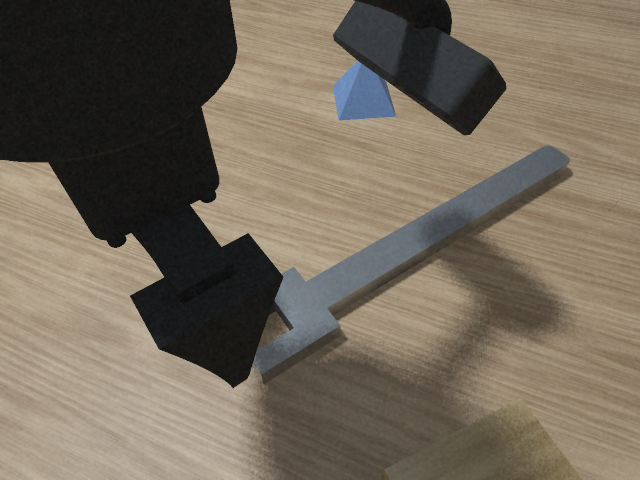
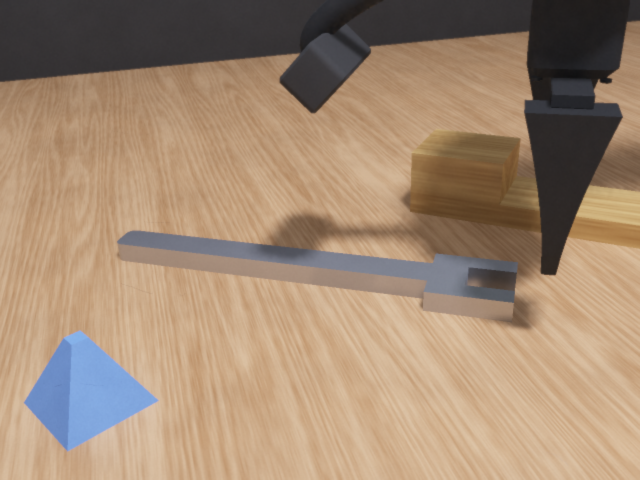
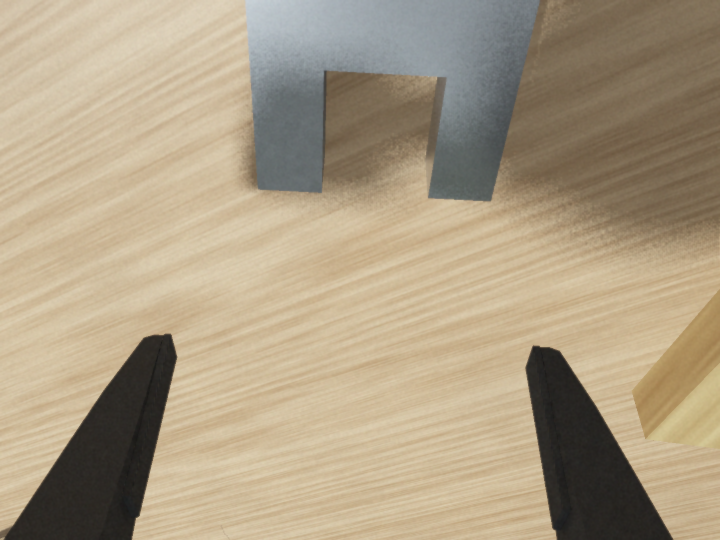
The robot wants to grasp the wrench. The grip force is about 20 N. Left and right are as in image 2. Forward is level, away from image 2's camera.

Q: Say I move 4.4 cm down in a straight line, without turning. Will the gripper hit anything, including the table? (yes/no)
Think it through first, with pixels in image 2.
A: Path of the gripper's tip: [546, 242] to [537, 315]
Height above the table: 3.8 cm to -0.6 cm
After 4.0 cm, a finger hits the table at [532, 277].
Answer: yes
